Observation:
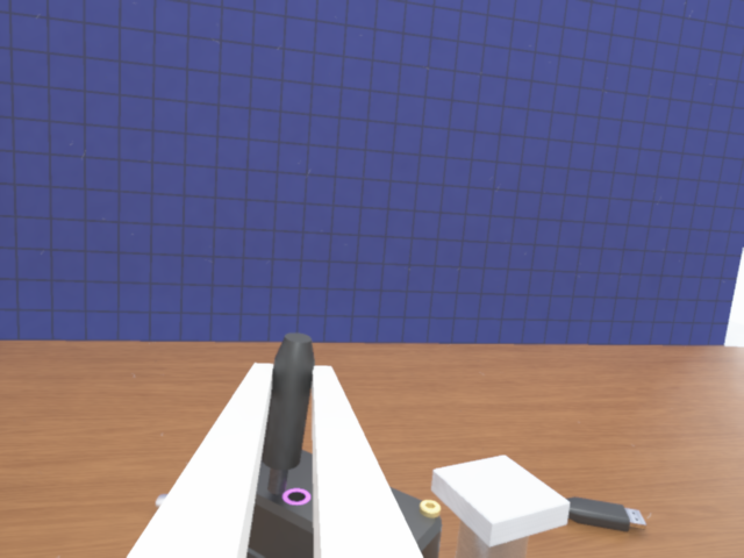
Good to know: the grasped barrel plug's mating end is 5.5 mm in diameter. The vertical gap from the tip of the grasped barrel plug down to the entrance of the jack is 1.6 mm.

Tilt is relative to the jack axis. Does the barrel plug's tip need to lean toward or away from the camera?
It needs to lean toward the camera.
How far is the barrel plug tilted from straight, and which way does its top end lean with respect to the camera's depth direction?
3 degrees, top end toward the camera
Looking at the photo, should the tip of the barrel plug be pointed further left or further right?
It should be pointed further right.
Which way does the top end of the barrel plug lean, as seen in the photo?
Right
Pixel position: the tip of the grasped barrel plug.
[276, 491]
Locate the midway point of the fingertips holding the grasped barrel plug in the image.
[292, 373]
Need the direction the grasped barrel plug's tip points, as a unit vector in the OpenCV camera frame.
[-0.16, 0.96, 0.22]
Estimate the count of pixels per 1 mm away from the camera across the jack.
1.9
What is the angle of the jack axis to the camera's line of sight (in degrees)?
58
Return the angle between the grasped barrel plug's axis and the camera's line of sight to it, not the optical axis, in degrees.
55
